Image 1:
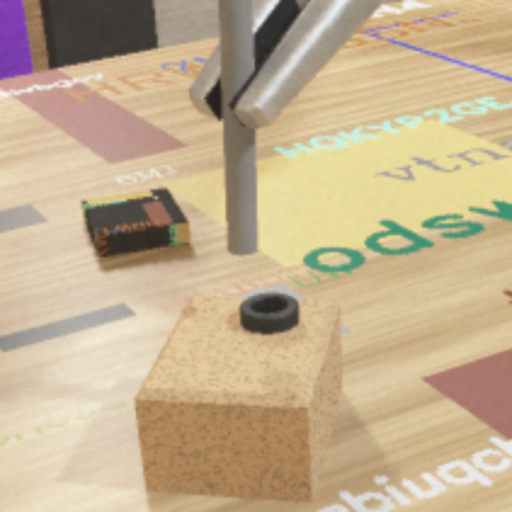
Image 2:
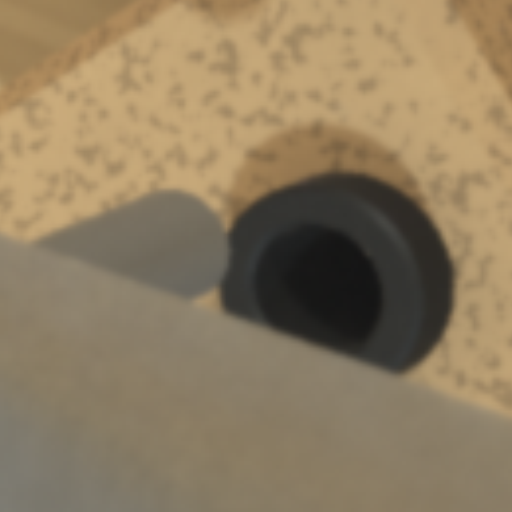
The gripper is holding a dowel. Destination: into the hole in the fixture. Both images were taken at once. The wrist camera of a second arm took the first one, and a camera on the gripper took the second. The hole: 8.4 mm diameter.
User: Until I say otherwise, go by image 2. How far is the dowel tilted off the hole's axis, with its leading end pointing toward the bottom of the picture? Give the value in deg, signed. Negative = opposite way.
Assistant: -1
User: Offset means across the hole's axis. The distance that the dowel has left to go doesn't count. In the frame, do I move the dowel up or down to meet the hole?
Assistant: down
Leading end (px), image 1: (242, 249)
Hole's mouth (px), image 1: (269, 304)
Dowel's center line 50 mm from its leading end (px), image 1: (236, 16)
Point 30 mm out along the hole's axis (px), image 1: (261, 177)
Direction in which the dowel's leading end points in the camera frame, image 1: [0.04, 0.87, 0.49]
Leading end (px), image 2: (174, 245)
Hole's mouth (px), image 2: (313, 291)
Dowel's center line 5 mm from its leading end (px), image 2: (128, 264)
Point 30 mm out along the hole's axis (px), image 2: (22, 411)
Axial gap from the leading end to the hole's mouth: 13 mm
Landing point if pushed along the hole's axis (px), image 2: (290, 201)
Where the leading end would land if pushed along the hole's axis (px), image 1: (246, 300)
